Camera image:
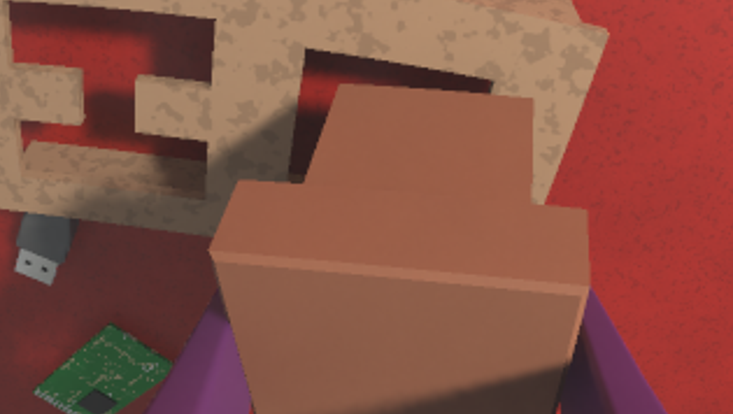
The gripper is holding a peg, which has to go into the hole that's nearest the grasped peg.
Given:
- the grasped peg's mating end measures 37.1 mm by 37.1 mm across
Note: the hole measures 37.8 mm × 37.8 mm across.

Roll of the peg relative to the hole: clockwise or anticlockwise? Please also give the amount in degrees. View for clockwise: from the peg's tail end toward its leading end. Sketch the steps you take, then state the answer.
Across its leading end, its midline runs from (344, 158) to (524, 173)
Matched to the hole, that would run from (345, 144) to (520, 186)
So it's rolled about 11° anticlockwise
=> Anticlockwise, 11 degrees
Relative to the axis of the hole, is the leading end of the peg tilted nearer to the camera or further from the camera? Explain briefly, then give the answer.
If it were straight, the peg would be seen about 35° from end-on
It's seen about 39° from end-on
Its tail end leans 39 - 35 = 4° further from the camera, so its leading end points nearer to the camera
=> Nearer
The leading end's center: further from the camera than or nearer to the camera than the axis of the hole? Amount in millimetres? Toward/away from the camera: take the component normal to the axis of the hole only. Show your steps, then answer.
Leading end at (433, 165), hole at (383, 141)
Gap along the axis ≈ 5.6 mm
Pushed straight in, it lands at (433, 150)
Its miss has a component of 8.7 px further from the camera
Scale that way ≈ 3.95 px/mm
Offset = 8.7 / 3.95 = 2.2 mm
=> Further, 2.2 mm
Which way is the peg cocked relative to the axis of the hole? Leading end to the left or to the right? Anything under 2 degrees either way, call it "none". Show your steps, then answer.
Leading end at (433, 165)
50 mm back along its center line: (400, 360)
If it were straight, that would be at (442, 349)
The difference has a component of 42.2 px to the left
At about 6.29 px/mm, that's 42.2 / 6.29 = 6.7 mm
Its tail end leans asin(6.7 / 50) = 8° that way, so its leading end points to the right
=> Right
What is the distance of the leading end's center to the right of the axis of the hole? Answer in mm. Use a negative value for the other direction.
10.3
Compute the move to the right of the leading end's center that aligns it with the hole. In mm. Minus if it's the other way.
-10.3
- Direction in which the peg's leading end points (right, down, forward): [0.13, -0.75, 0.65]
